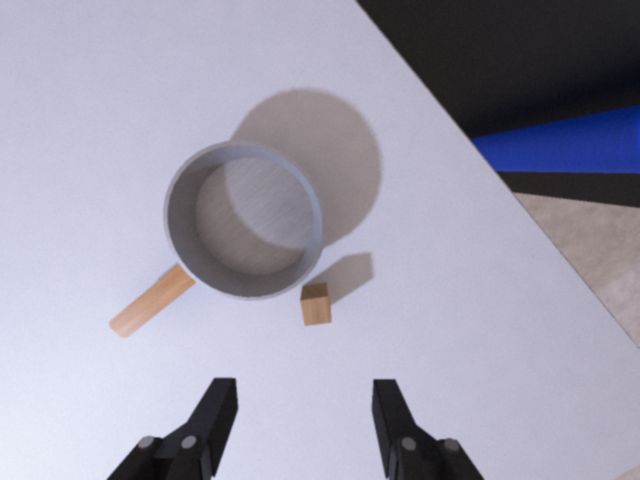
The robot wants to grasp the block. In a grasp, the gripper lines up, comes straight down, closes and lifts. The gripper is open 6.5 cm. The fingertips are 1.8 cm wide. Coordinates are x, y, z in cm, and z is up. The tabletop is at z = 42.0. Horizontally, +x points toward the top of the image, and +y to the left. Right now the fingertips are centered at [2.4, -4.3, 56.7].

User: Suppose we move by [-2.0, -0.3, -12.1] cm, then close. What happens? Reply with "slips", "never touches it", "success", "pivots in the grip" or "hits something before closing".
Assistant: success

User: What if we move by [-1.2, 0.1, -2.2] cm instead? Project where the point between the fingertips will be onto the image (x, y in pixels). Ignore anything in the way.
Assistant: [305, 380]

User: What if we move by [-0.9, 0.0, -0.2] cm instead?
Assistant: [305, 405]

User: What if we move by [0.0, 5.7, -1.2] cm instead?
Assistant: [198, 375]

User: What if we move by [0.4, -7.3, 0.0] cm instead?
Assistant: [457, 387]

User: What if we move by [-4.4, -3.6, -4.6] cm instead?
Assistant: [362, 393]

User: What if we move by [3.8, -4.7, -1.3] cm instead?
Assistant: [401, 310]
